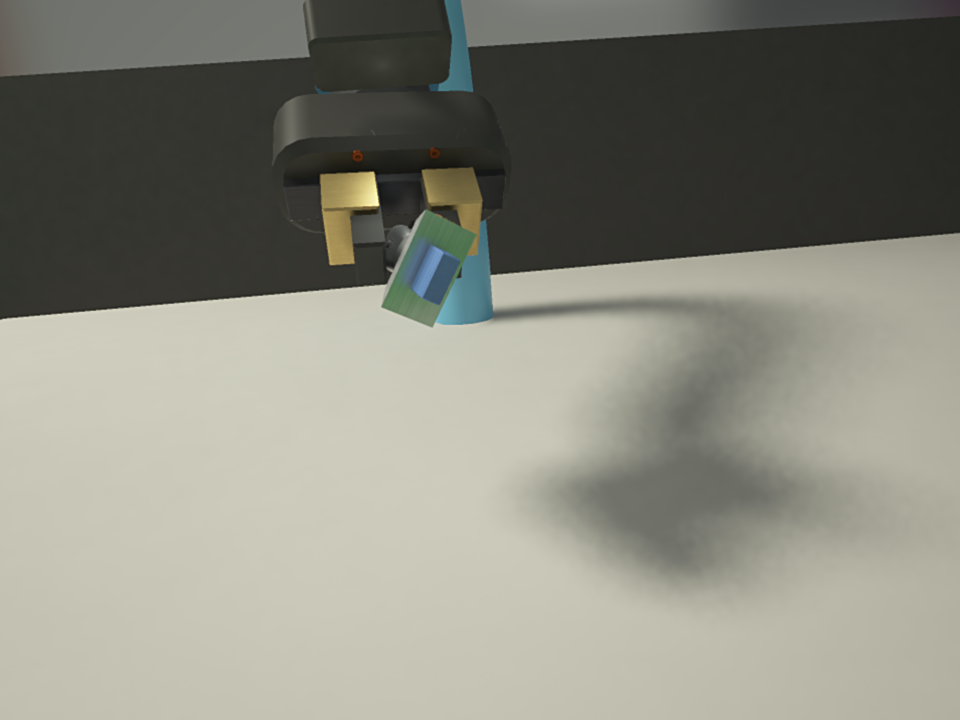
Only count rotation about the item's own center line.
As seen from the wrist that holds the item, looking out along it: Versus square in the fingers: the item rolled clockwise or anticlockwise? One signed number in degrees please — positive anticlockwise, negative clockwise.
29
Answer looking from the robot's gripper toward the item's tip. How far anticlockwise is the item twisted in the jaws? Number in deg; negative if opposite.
29
